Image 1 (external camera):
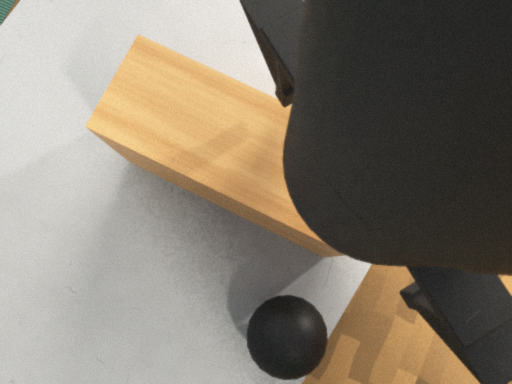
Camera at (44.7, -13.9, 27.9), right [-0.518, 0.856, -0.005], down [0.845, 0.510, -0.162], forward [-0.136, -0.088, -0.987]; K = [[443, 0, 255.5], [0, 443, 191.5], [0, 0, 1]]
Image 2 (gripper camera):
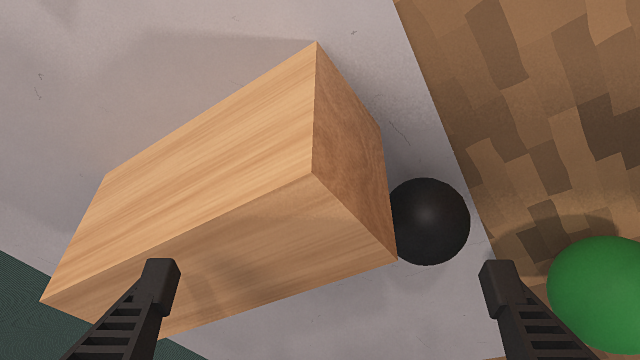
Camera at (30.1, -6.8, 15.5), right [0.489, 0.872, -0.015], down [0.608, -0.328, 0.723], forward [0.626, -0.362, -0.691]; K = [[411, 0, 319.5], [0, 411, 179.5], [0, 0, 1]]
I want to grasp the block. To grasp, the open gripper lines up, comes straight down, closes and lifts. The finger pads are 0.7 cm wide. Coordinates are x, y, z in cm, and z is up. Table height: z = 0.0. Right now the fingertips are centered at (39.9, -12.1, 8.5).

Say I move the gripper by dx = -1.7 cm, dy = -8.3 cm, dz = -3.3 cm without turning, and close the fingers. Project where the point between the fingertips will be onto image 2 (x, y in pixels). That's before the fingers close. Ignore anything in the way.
(134, 227)

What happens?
A finger hits the block on the way in.
